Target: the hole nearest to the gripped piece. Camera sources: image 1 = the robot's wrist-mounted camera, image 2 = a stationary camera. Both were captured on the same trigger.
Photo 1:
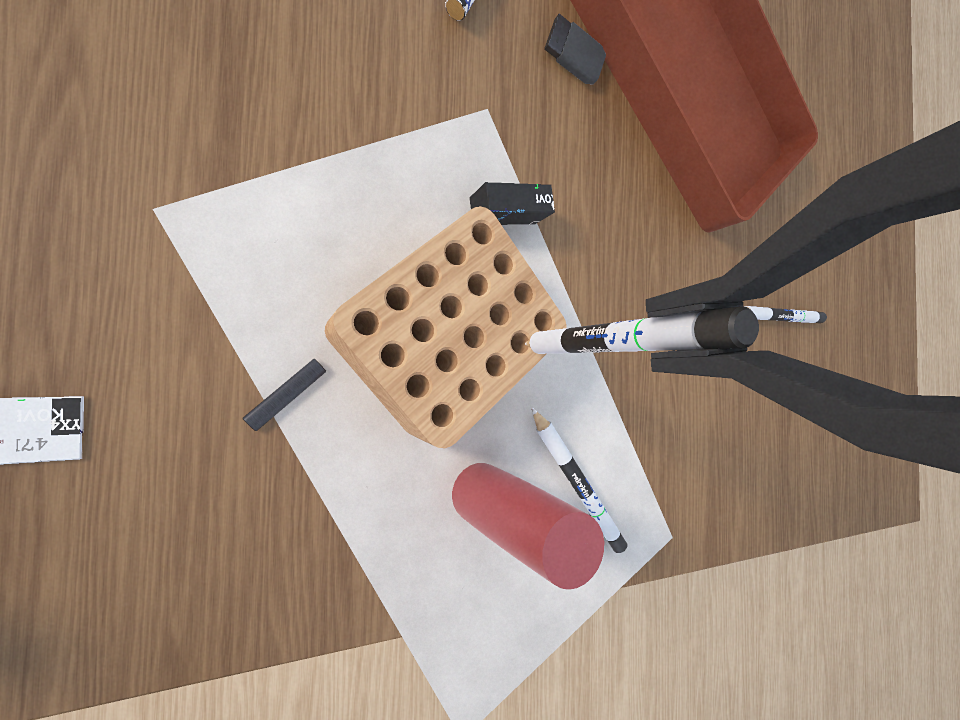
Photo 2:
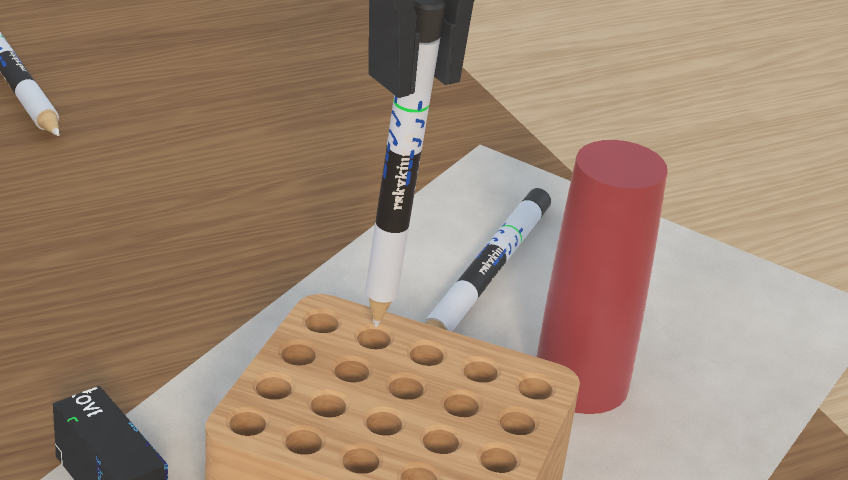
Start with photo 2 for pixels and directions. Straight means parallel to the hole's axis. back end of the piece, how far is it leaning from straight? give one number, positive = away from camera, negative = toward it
-2°
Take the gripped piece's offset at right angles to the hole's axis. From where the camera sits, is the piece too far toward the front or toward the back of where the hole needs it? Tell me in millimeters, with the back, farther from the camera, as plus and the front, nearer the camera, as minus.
+0.9 mm
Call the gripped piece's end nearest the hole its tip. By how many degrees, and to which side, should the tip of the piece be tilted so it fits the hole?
3° to the right
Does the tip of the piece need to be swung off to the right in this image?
Yes.
